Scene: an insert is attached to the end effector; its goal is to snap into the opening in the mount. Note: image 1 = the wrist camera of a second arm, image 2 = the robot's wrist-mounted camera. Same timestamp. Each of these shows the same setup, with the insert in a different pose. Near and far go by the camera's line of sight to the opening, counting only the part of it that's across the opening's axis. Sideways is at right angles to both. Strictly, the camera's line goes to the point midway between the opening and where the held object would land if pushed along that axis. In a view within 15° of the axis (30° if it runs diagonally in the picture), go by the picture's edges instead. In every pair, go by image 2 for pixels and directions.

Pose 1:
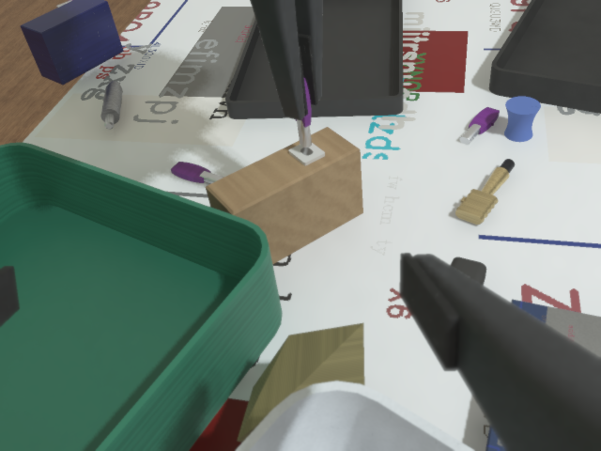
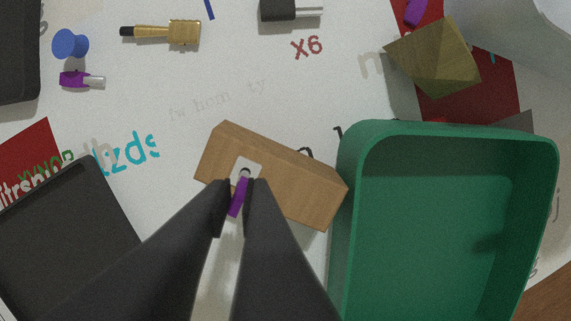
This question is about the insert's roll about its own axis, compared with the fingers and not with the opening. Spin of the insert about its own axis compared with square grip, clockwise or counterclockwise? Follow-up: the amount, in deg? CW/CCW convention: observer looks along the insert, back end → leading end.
26° clockwise
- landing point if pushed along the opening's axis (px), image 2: (244, 174)

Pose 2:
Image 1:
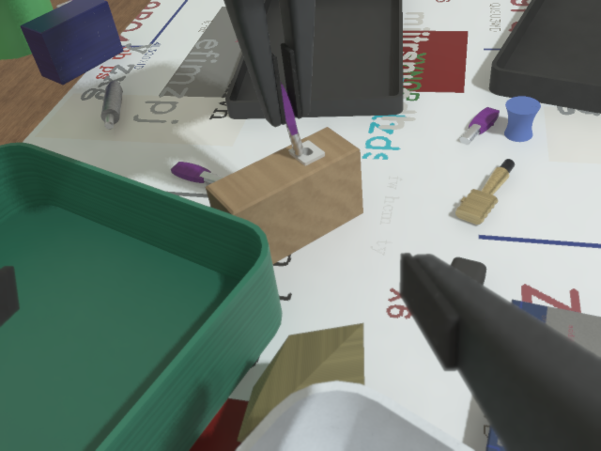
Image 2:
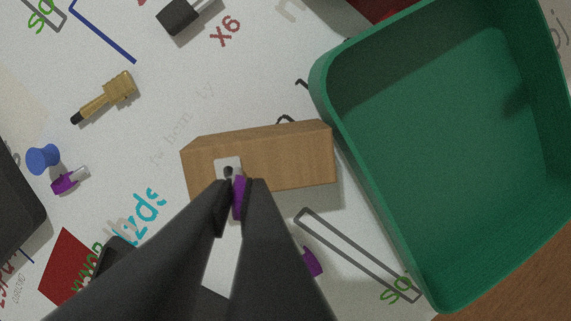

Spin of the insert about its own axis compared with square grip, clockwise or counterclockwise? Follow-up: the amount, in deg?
12° clockwise
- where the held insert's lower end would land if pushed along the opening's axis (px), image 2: (237, 172)

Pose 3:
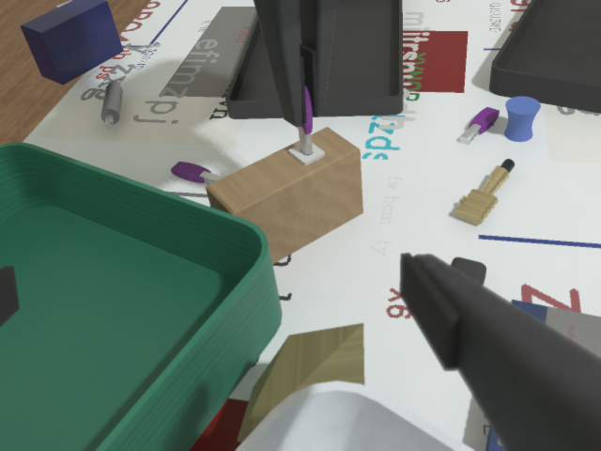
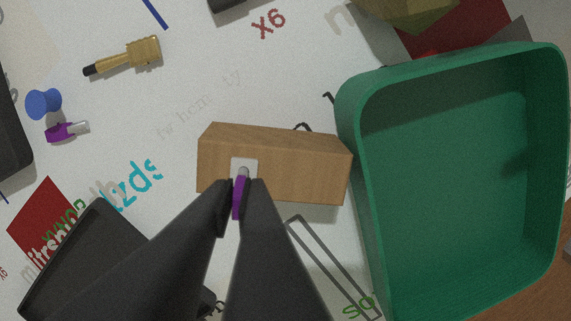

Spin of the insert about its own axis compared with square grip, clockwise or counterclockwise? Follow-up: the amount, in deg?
8° clockwise
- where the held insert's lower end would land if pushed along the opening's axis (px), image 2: (243, 173)
